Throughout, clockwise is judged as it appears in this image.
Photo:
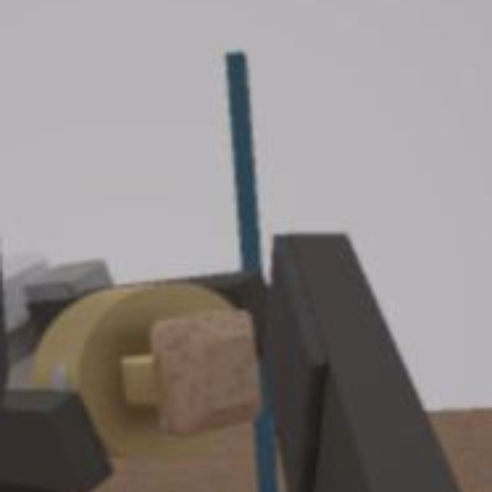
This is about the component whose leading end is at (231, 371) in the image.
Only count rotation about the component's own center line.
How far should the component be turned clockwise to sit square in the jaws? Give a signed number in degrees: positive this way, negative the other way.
-19
